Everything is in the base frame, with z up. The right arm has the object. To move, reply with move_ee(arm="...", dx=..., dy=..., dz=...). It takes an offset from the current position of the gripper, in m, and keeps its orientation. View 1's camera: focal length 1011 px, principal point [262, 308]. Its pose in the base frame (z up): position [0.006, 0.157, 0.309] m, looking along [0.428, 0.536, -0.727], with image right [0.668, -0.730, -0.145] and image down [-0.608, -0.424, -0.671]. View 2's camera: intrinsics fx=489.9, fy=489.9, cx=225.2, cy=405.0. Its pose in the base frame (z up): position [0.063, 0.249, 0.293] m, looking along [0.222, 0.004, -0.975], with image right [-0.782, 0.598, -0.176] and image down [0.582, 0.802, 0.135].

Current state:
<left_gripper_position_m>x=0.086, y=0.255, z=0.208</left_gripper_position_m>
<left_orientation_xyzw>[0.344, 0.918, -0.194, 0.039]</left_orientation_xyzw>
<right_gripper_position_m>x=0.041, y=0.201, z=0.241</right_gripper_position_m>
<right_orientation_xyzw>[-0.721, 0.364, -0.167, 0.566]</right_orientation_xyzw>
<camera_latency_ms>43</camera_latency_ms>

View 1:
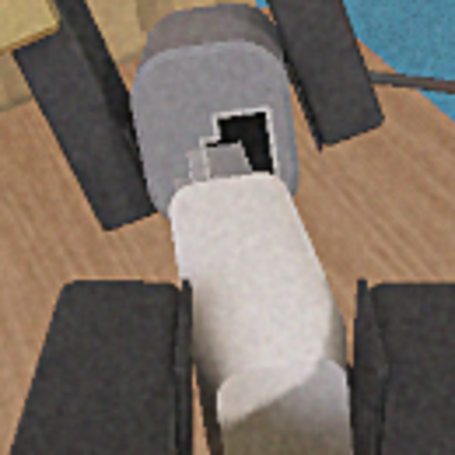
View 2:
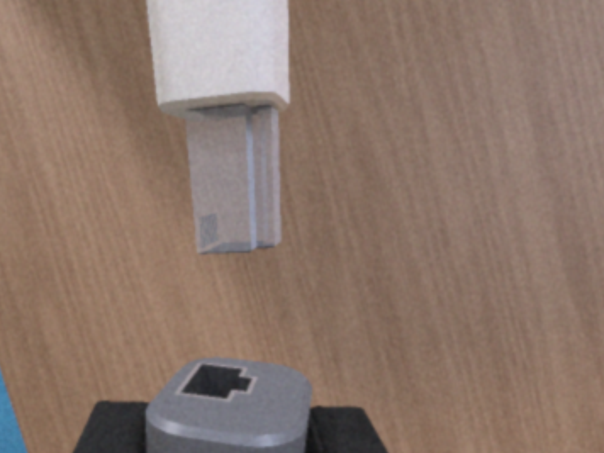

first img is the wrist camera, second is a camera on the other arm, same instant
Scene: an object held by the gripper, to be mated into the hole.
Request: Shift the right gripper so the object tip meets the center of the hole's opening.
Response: move_ee(arm="right", dx=0.015, dy=0.011, dz=-0.010)
